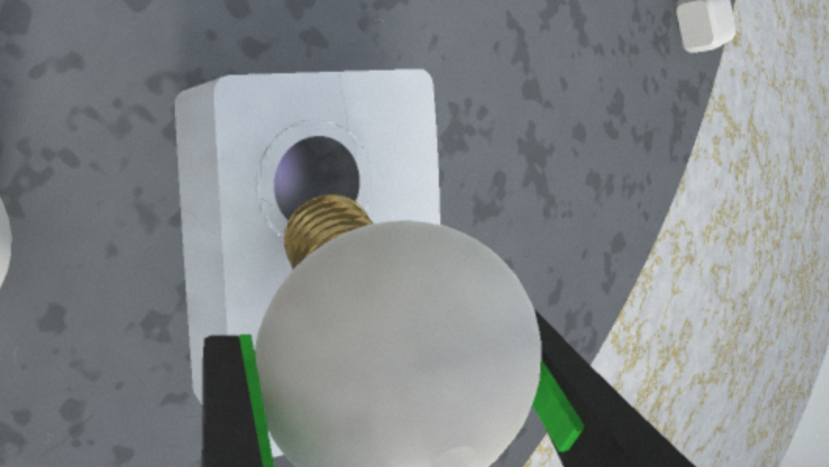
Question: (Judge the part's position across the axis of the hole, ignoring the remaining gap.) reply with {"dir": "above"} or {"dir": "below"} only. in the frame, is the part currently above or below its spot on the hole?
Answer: {"dir": "below"}
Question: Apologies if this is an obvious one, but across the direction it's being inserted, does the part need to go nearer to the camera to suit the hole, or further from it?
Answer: nearer
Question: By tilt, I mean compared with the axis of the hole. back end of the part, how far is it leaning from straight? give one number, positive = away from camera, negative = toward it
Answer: -6°
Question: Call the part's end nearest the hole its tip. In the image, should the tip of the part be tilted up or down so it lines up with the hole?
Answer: down
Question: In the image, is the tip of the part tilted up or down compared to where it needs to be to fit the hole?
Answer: up
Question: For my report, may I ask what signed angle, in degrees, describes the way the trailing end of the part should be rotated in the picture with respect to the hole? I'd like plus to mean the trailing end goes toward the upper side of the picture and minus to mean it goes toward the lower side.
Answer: +20°
